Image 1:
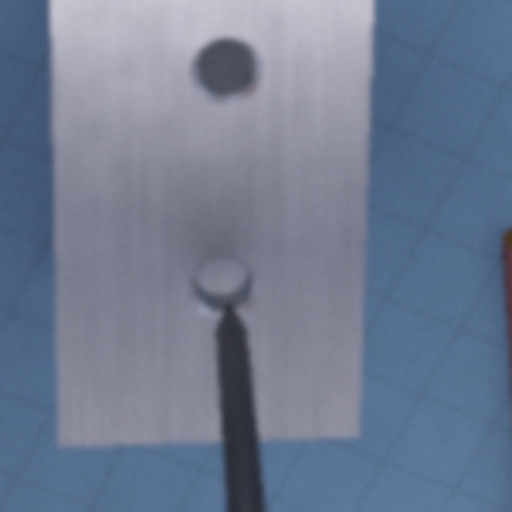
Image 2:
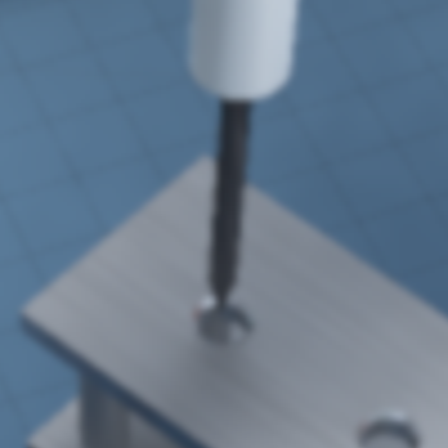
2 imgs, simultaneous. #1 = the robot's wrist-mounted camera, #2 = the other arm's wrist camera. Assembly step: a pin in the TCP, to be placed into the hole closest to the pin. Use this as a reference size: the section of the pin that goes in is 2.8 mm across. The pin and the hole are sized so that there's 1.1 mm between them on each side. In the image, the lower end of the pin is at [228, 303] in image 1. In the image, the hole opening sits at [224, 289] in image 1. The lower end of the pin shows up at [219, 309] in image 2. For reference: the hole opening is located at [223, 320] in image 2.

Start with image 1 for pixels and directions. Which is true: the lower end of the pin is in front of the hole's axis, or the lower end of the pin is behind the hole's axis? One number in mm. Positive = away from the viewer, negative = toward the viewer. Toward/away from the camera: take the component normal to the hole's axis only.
0
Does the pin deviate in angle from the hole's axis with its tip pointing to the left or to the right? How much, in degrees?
2° right
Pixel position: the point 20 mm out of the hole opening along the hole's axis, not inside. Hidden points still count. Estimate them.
[248, 446]
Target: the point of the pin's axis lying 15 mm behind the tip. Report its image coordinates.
[238, 420]
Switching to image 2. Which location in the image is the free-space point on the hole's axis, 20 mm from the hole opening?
[230, 178]
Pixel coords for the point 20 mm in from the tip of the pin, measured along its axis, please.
[231, 160]
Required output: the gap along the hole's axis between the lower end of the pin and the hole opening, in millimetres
2
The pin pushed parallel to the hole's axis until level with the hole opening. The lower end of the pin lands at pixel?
[219, 320]
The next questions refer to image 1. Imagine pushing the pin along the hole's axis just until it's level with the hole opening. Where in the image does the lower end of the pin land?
[227, 292]
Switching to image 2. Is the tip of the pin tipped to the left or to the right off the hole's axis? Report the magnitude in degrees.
1° left
